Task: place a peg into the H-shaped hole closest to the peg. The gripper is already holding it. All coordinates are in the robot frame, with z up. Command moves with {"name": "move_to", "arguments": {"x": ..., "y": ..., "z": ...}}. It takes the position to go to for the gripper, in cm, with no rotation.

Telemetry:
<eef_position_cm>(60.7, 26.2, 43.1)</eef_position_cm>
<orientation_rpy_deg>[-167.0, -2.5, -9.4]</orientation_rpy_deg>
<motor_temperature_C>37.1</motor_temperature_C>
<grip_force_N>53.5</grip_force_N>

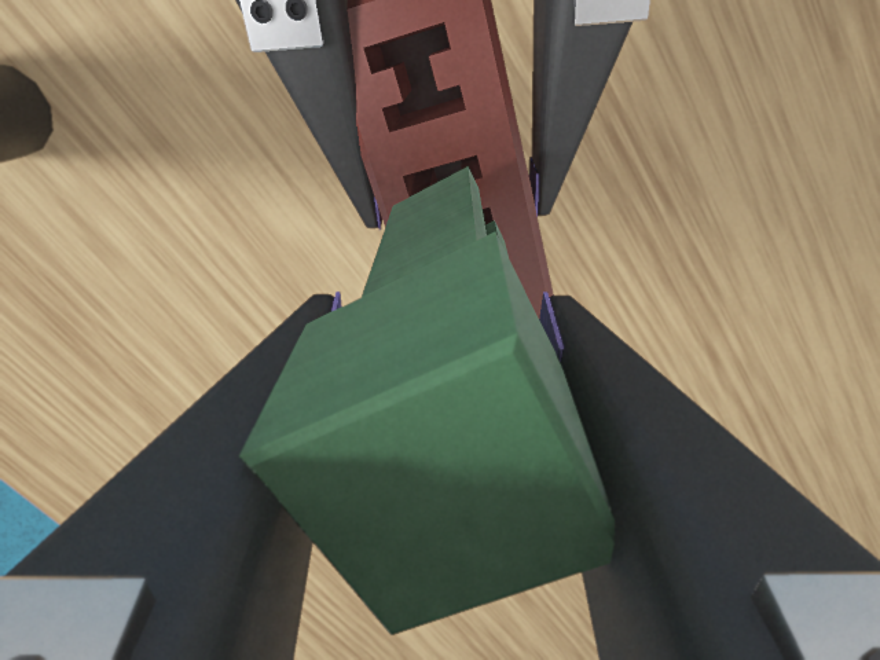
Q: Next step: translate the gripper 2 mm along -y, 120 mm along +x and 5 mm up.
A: {"name": "move_to", "arguments": {"x": 72.7, "y": 26.0, "z": 43.6}}
